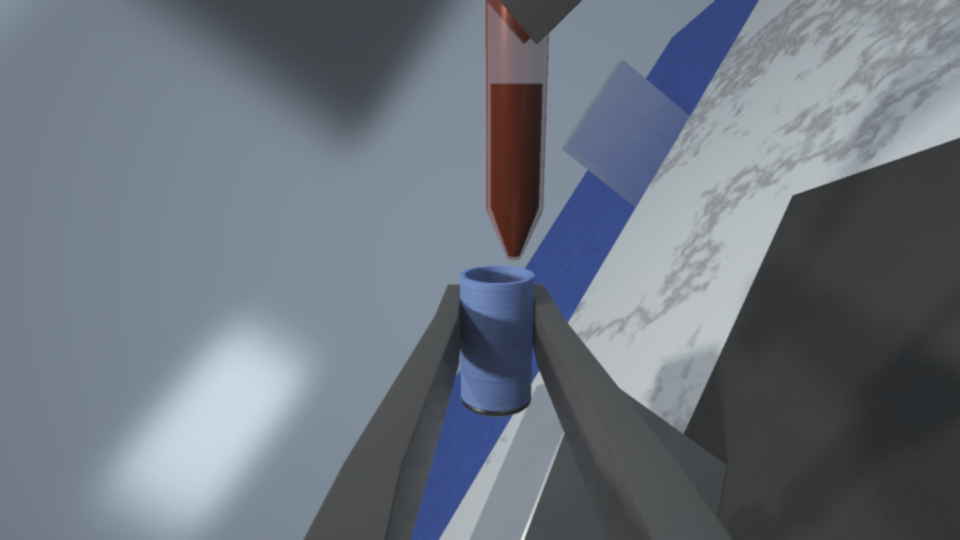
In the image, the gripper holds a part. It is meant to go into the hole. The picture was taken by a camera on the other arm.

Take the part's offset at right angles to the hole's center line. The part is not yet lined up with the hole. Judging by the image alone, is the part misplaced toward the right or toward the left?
Toward the right
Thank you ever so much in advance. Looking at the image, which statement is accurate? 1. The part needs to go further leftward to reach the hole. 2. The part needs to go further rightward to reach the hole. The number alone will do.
1
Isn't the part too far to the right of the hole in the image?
Yes
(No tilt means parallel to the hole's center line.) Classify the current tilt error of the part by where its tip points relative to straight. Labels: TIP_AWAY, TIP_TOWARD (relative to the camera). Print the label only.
TIP_AWAY
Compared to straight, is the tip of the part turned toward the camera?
No
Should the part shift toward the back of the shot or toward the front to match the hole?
Toward the back
